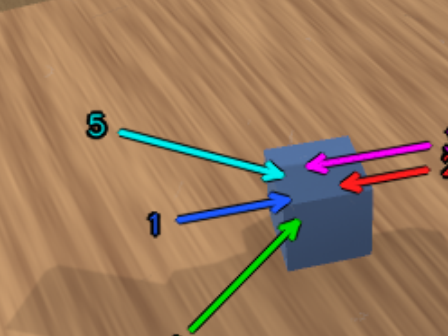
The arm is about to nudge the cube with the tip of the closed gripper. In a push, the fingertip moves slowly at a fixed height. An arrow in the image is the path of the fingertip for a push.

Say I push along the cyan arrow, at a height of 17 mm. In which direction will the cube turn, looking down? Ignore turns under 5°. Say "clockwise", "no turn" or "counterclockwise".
clockwise
